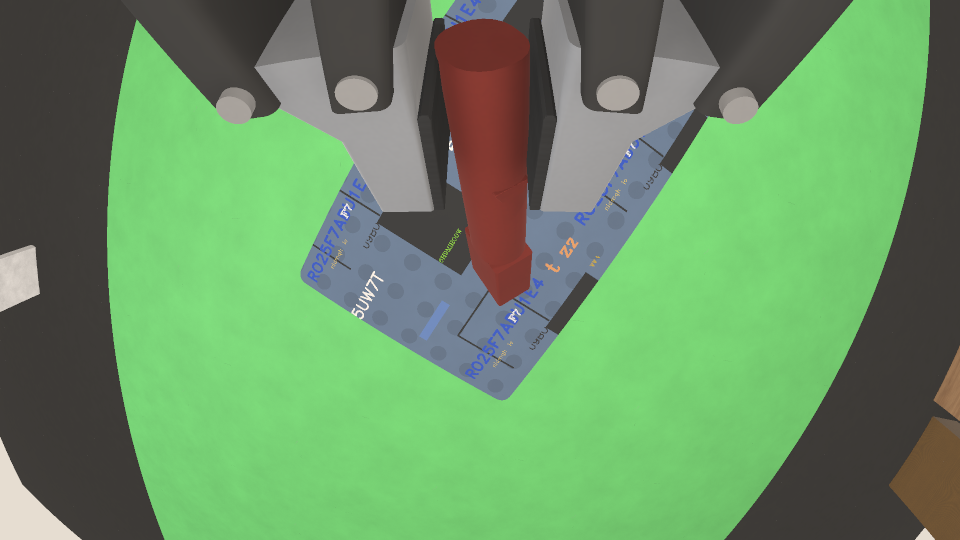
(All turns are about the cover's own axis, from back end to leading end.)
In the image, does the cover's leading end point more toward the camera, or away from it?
Away
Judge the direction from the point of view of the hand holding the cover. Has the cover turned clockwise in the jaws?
No
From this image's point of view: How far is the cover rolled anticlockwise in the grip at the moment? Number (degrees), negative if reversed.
32
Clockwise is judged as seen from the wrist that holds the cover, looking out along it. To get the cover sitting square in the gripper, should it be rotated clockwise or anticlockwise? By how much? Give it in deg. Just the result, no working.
32° clockwise
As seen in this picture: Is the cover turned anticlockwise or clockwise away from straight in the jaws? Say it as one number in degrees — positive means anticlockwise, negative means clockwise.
32
